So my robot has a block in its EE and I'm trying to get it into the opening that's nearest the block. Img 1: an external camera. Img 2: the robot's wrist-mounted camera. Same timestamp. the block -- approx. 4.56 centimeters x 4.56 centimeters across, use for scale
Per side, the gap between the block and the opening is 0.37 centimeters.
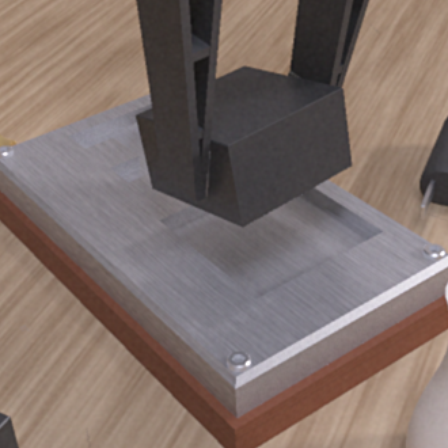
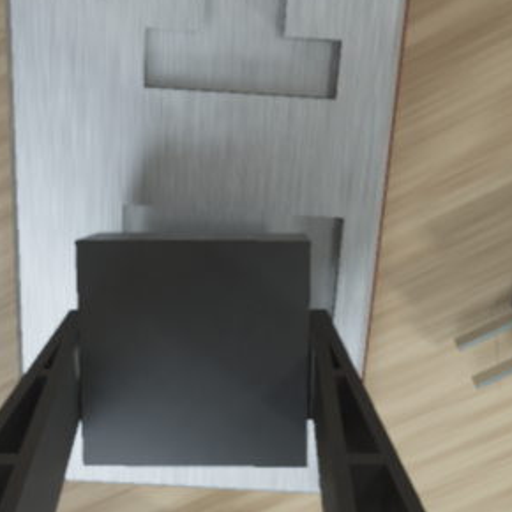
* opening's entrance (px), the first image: [269, 225]
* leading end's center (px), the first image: [250, 178]
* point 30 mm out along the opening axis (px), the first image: [268, 148]
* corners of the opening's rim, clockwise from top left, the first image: [158, 220], [279, 165], [383, 231], [256, 298]
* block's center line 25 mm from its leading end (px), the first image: [237, 105]
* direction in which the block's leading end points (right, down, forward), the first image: [0.18, 0.85, 0.49]
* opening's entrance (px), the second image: [227, 316]
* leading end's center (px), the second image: [202, 333]
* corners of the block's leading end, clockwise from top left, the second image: [99, 232], [304, 232], [302, 431], [105, 430]
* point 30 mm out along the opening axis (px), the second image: [225, 361]
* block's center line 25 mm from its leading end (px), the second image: [194, 355]
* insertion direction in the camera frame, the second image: [0.00, -0.37, 0.93]
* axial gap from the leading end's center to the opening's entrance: 19.9 mm
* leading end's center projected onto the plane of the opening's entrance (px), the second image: [206, 306]
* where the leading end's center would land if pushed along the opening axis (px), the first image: [251, 228]
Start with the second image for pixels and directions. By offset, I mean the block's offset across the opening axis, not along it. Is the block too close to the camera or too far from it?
Too close
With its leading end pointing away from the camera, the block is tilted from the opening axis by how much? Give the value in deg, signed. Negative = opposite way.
10
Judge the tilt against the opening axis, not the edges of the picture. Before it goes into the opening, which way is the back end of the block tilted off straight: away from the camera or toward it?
The back end is tilted 10° toward the camera.
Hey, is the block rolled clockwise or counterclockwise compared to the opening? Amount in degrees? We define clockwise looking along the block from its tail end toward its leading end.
counterclockwise, 3°
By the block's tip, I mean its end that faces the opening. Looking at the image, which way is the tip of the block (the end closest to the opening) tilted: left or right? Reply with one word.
right
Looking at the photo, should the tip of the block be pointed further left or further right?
It should be pointed further left.
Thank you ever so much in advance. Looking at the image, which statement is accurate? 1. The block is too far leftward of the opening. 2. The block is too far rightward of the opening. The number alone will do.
1
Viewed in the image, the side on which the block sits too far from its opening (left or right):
Left
